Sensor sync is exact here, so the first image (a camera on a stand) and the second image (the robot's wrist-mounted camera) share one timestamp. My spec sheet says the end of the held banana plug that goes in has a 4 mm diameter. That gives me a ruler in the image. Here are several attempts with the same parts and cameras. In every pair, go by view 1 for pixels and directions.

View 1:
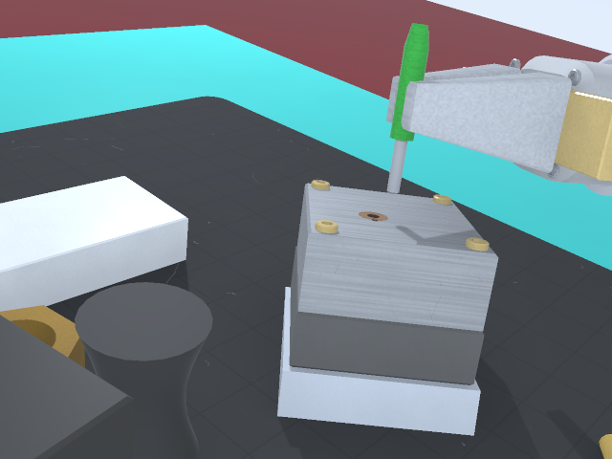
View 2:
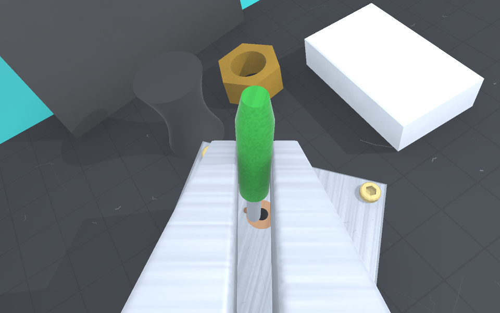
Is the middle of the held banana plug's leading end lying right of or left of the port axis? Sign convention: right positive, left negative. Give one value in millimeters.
5.1

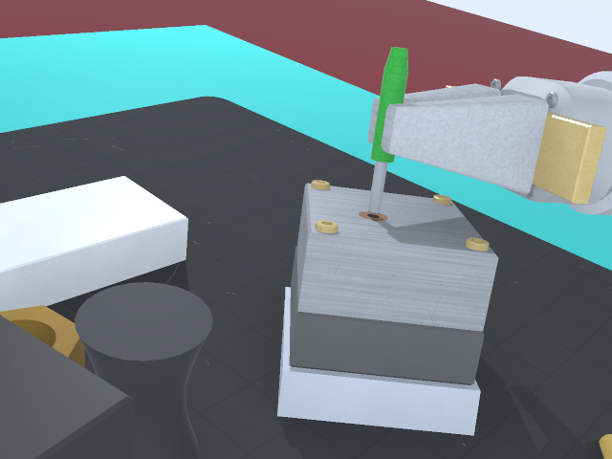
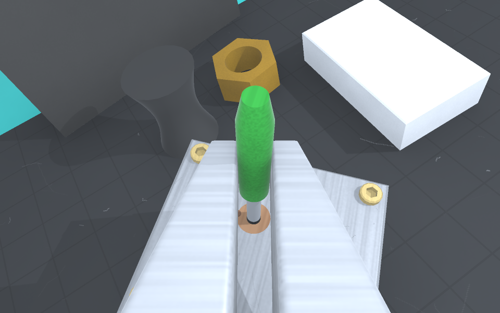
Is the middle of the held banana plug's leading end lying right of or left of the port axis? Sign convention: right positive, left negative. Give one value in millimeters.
0.0

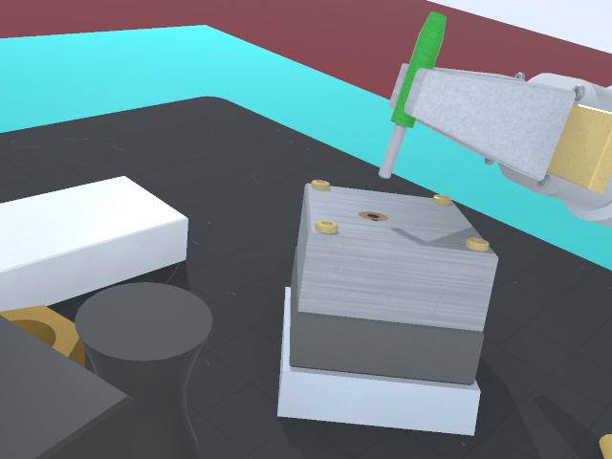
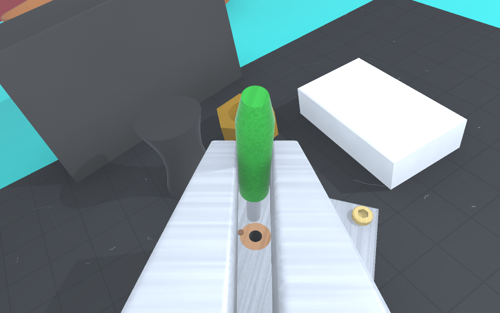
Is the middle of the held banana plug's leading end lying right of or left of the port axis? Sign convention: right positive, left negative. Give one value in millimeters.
1.4

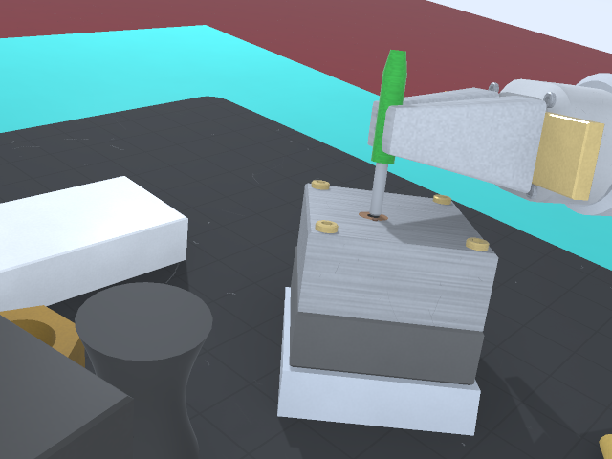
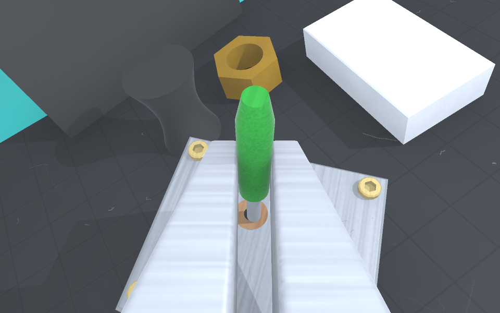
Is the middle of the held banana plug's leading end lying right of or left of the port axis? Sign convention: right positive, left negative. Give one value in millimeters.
0.5
